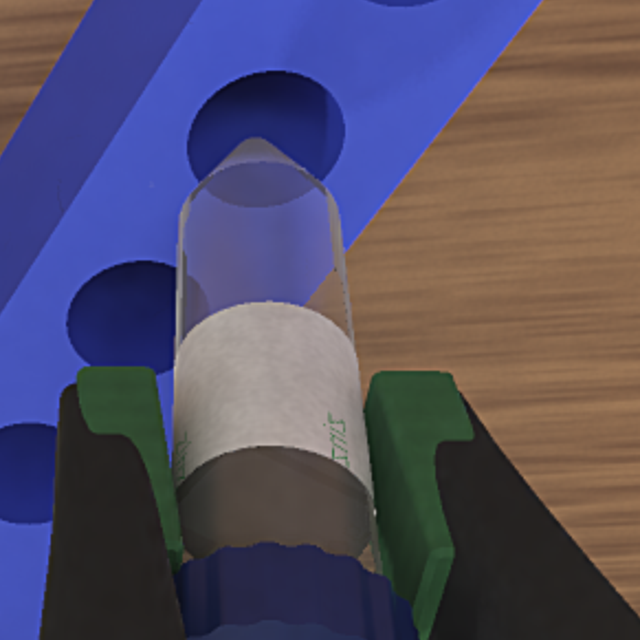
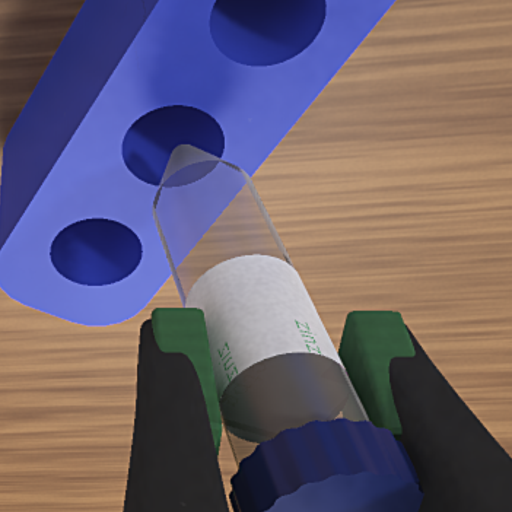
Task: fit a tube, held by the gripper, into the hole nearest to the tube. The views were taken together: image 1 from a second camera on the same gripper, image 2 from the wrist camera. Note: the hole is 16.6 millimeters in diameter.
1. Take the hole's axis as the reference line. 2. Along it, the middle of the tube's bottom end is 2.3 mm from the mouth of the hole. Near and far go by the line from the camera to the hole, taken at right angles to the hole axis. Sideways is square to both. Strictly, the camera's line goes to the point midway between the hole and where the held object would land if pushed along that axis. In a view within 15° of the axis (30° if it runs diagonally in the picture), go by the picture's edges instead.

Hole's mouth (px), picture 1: [265, 141]
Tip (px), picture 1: [254, 153]
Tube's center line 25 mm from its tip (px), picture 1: [261, 293]
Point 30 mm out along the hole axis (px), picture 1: [321, 291]
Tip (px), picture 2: [183, 154]
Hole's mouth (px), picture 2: [172, 147]
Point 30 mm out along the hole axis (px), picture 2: [188, 273]
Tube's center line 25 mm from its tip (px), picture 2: [221, 248]
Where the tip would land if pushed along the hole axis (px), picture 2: [182, 146]
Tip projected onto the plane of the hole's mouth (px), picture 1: [251, 143]
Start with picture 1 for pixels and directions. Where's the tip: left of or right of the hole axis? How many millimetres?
Left, 1.5 mm
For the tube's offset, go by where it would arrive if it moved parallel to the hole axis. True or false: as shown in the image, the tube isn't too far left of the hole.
False
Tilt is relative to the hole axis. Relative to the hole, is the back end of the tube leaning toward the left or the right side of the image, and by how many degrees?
Toward the left side, 9 degrees
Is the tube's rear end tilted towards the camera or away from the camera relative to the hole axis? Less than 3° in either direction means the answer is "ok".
ok
